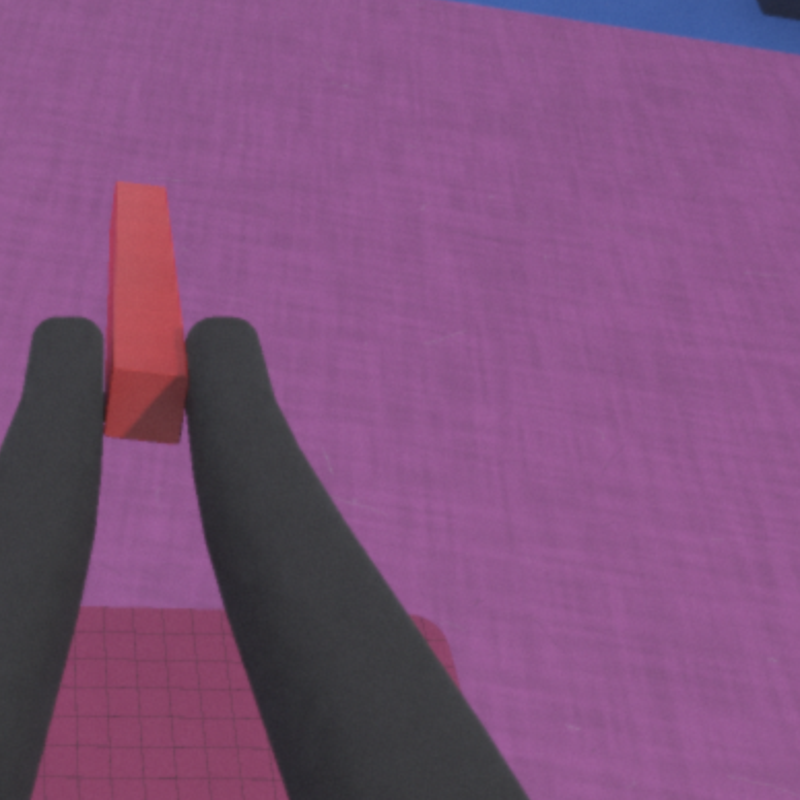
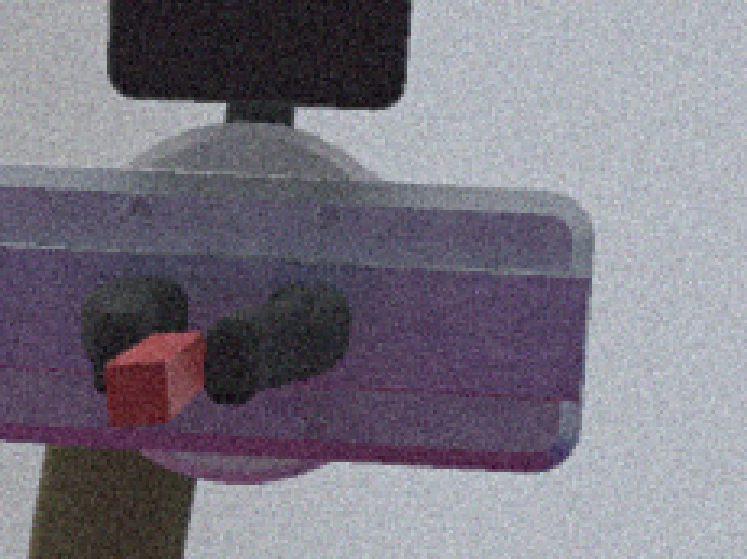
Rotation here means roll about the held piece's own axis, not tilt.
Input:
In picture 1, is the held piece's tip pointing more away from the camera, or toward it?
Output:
Away

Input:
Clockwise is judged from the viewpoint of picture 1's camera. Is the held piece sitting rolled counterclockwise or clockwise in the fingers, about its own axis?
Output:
Clockwise
